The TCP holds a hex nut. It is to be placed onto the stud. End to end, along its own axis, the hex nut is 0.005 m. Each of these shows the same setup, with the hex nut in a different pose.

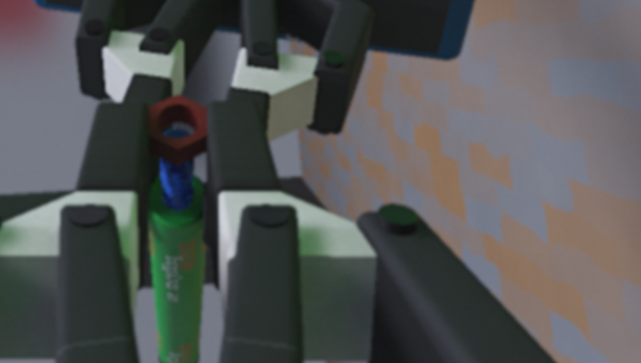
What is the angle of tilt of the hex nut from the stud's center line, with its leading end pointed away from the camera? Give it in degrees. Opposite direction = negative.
-6

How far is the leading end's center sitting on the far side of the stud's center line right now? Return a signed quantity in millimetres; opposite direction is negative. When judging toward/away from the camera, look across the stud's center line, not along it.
0

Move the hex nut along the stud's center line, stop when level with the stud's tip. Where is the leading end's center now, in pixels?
x=177, y=141

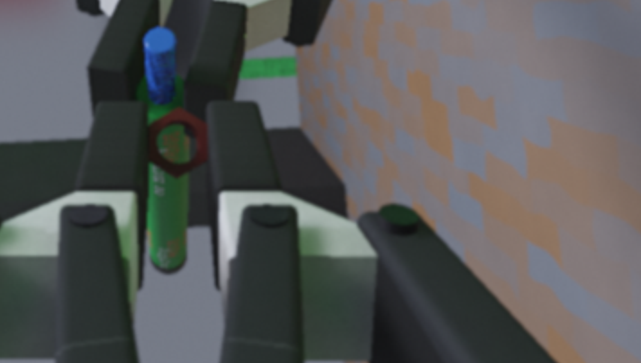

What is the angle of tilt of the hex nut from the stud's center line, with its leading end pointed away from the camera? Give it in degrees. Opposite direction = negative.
19

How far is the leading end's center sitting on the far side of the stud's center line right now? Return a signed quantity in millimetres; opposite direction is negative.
-23

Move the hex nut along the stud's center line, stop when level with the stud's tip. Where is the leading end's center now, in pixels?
x=176, y=152

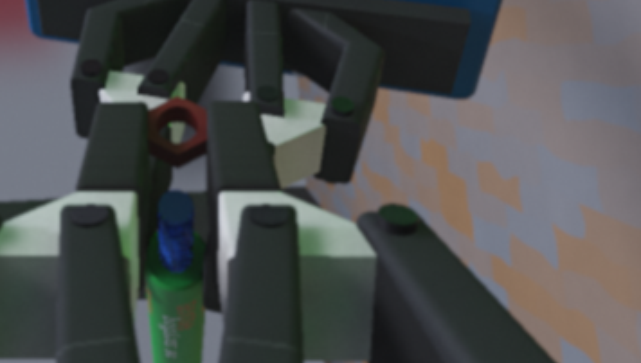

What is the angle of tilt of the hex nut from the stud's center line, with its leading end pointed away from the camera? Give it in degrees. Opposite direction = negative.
-1

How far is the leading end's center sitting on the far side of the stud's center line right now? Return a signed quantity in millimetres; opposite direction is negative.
12

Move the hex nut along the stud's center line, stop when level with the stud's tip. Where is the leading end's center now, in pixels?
x=177, y=140

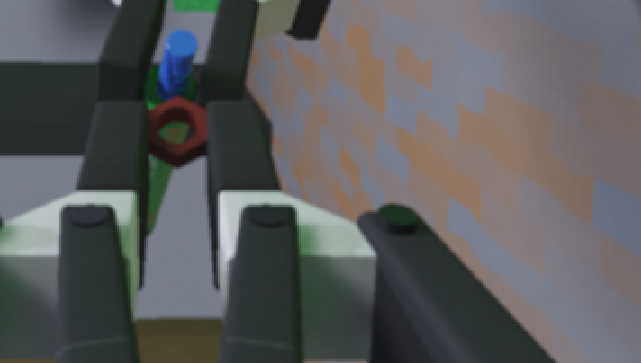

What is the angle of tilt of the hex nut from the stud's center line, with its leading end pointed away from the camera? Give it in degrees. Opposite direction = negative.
-7

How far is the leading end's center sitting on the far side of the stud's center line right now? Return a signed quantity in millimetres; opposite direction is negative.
-19

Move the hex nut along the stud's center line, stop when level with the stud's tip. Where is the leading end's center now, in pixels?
x=177, y=142
